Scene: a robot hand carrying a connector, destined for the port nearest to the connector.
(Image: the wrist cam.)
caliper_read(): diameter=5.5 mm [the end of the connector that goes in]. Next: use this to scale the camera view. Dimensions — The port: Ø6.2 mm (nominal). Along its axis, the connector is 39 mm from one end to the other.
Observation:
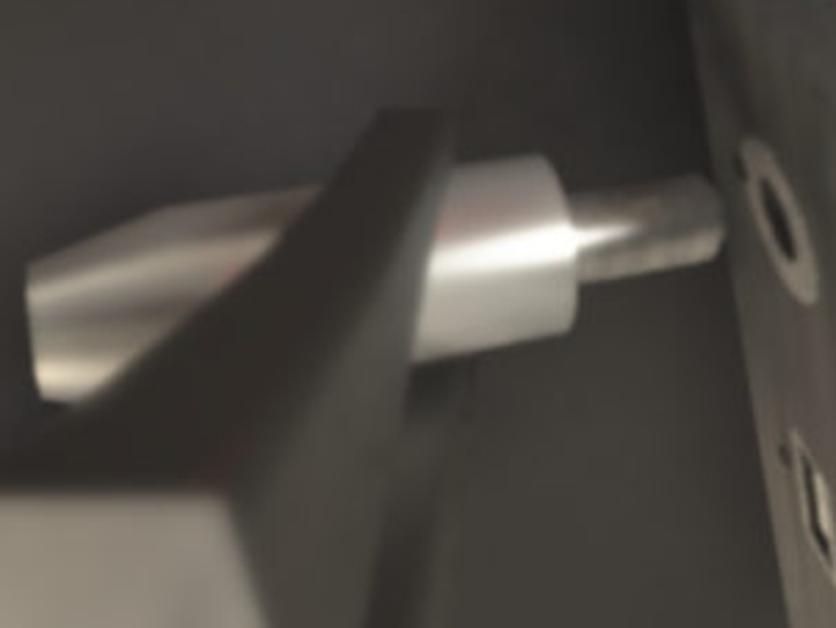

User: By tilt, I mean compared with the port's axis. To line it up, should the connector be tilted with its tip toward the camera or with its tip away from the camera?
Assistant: Tilt it 11° with its tip toward the camera.
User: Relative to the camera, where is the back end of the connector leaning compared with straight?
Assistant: Toward the camera
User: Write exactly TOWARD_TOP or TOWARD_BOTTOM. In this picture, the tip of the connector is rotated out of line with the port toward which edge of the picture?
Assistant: TOWARD_BOTTOM
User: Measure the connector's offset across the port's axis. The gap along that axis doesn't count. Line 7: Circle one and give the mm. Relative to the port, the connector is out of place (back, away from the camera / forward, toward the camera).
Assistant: Forward, toward the camera, 1.5 mm
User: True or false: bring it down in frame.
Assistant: True
